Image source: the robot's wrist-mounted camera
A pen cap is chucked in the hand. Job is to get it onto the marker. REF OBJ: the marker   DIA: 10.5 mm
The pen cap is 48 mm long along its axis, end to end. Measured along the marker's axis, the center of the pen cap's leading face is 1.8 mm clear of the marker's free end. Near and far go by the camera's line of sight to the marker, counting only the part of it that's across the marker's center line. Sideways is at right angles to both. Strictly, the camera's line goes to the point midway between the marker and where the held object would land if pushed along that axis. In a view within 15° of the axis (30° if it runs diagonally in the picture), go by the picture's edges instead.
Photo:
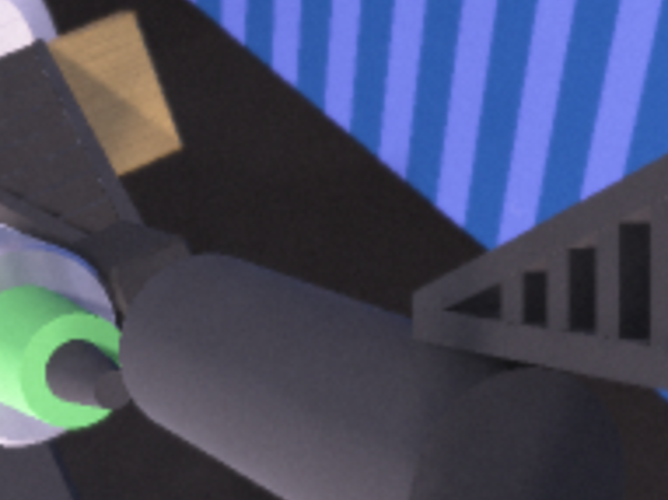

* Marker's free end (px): (113, 390)
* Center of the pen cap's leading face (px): (204, 343)
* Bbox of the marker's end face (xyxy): [94, 370, 132, 410]
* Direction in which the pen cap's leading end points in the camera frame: [-0.49, -0.09, 0.87]
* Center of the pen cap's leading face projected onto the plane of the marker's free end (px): (195, 339)
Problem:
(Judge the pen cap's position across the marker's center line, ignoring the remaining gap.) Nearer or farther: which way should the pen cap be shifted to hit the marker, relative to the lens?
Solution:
Nearer
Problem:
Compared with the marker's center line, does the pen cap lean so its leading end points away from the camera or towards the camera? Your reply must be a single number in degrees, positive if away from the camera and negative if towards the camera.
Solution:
+1
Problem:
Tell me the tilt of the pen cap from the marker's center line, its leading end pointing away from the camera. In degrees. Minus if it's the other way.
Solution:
+1
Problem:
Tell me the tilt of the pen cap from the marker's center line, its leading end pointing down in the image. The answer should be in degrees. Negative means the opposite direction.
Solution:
-1
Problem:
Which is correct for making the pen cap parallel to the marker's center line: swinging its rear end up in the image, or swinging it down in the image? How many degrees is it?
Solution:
Up, 1°
